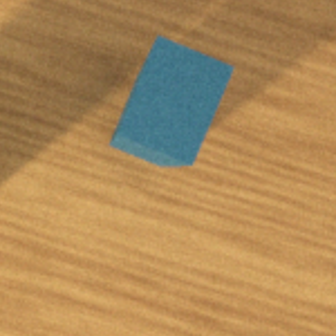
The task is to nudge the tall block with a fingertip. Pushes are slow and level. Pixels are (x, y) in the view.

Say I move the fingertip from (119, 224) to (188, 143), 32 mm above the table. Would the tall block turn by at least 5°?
Yes
